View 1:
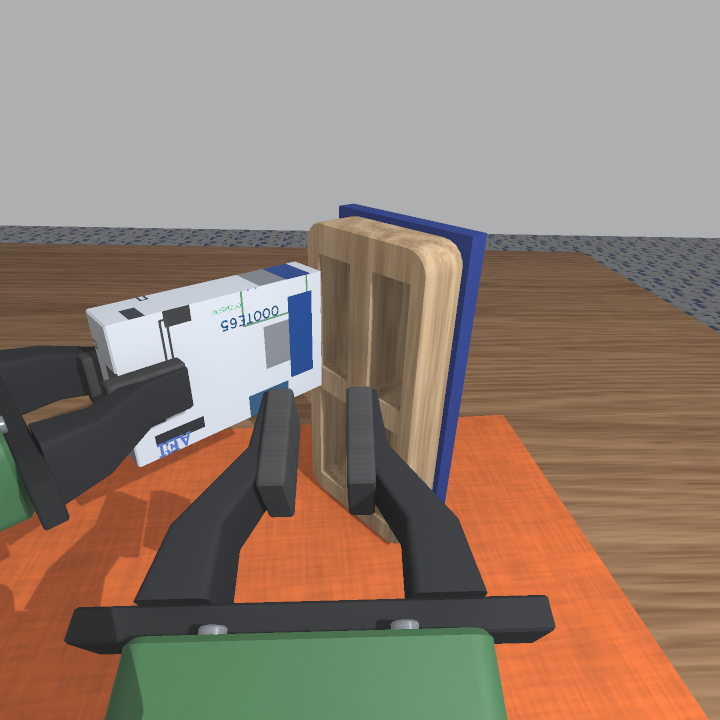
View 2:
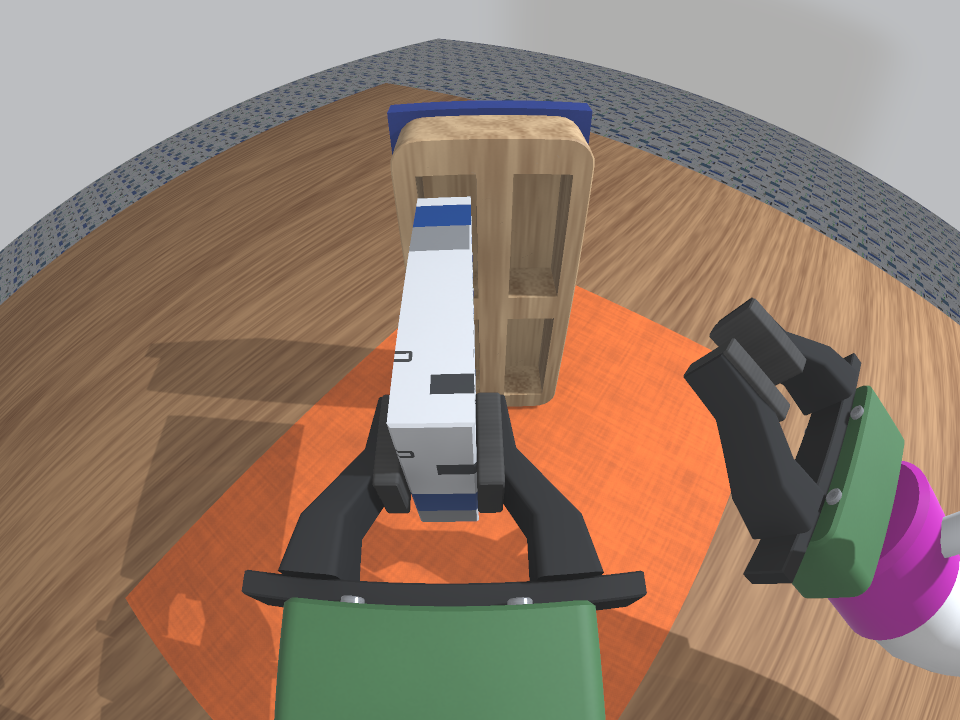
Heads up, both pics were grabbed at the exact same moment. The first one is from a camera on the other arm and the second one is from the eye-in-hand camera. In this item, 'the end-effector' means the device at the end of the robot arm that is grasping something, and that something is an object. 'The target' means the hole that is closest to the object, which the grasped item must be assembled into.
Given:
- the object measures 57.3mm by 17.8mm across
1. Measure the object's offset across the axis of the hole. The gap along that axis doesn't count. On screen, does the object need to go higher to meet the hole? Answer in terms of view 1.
No

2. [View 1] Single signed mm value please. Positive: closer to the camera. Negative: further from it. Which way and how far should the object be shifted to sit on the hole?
-1
